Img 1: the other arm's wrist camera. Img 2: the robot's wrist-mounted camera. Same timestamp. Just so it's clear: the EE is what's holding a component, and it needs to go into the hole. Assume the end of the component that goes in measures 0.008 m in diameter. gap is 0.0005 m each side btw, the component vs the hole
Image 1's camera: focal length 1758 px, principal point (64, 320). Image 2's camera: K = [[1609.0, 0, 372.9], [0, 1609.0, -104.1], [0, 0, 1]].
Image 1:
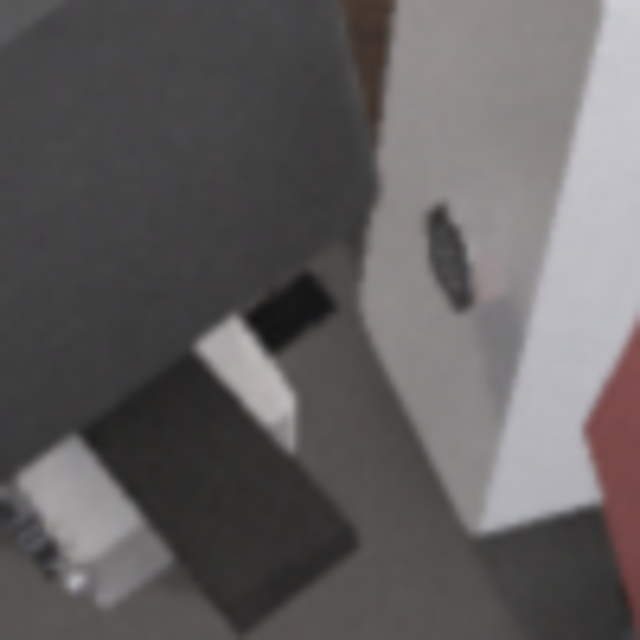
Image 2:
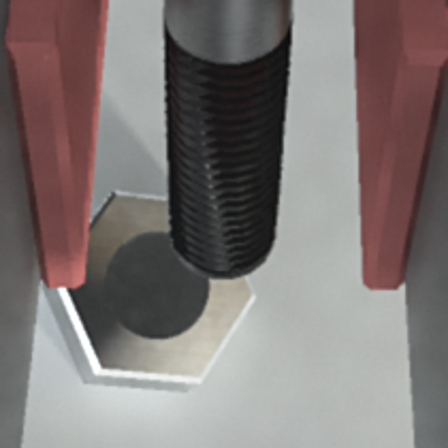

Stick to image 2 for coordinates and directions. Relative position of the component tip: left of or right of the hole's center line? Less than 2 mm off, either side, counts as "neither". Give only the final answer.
neither

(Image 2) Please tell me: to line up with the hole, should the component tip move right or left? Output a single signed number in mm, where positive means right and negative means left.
-0.2

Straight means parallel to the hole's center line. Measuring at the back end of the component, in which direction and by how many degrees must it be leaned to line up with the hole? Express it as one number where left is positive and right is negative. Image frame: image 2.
-16°

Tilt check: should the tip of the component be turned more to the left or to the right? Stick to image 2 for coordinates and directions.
left

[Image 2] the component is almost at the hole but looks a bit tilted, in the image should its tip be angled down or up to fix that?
its tip should be angled up.

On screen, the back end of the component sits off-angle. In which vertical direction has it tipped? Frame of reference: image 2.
Up
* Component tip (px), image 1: (322, 289)
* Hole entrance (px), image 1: (448, 257)
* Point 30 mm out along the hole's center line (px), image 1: (238, 310)
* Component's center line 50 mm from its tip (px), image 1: (23, 510)
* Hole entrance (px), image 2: (157, 284)
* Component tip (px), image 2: (223, 233)
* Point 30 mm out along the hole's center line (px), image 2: (271, 193)
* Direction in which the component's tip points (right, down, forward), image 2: [-0.08, 0.65, 0.76]
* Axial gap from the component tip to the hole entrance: 18.1 mm
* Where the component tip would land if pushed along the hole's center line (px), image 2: (160, 283)
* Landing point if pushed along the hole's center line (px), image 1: (447, 257)

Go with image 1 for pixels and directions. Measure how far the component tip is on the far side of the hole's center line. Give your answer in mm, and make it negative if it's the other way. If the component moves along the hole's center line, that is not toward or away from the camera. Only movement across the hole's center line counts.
0.2
